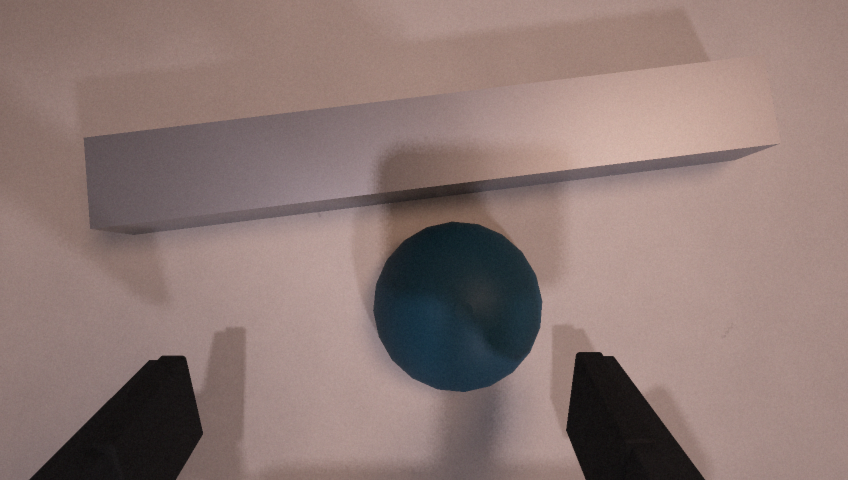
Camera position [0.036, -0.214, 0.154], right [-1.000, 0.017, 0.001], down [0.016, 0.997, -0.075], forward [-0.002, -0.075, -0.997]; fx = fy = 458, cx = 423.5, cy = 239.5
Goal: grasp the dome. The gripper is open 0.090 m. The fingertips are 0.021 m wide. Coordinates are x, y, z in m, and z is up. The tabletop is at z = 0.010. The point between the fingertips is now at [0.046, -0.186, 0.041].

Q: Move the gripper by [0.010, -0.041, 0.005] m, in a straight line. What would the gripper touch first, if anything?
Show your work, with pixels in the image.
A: Path of the gripper's tip: [383, 394] to [336, 223]
Height above the table: 0.031 m to 0.036 m
Nothing is in the way.
Answer: Nothing

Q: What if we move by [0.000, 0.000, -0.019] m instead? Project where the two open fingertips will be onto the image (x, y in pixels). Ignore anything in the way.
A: [228, 378] and [548, 375]

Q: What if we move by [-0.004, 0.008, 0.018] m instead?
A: [170, 460] and [618, 456]

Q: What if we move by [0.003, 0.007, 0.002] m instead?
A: [180, 428] and [562, 425]
